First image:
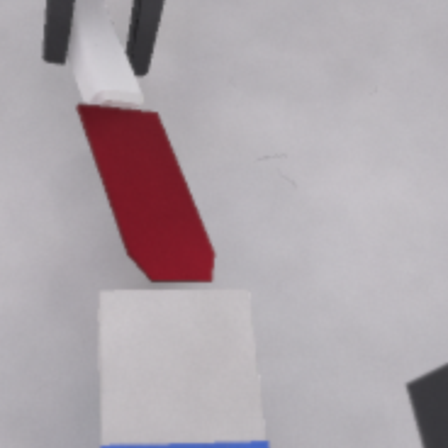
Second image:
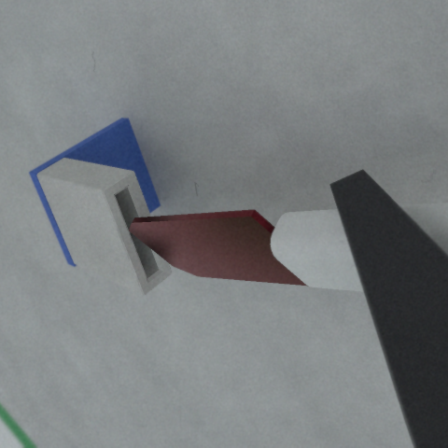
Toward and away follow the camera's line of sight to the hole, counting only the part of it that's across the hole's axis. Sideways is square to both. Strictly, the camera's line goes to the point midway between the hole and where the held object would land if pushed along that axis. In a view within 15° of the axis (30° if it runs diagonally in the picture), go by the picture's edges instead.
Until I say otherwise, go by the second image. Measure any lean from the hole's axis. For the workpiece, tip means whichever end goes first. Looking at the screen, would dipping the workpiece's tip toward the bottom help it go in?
No
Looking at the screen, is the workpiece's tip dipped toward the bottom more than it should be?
Yes
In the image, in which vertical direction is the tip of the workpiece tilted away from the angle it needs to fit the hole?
Down
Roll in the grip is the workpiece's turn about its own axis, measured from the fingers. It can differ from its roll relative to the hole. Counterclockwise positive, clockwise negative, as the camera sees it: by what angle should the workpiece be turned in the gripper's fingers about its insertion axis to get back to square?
-10°
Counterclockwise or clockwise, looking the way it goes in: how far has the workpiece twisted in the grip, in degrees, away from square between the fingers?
counterclockwise, 10 degrees
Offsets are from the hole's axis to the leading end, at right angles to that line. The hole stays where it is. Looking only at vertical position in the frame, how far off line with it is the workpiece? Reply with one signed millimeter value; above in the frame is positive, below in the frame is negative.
-2 mm
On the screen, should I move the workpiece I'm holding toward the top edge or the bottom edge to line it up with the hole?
top
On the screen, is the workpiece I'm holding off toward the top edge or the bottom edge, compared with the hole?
bottom
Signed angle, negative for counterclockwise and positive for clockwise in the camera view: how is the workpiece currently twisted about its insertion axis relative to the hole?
-24°
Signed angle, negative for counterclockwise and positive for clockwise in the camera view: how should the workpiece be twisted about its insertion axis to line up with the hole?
24°
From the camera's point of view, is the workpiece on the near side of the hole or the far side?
The far side.
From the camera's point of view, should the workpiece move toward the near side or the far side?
Toward the near side.
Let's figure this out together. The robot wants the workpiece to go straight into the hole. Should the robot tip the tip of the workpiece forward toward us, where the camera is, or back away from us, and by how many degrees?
Forward toward us, 11 degrees.
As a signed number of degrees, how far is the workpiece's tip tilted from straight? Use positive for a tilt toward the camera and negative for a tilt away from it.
-11°
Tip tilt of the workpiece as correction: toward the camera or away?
As correction, the tip should be tilted 11° toward the camera.
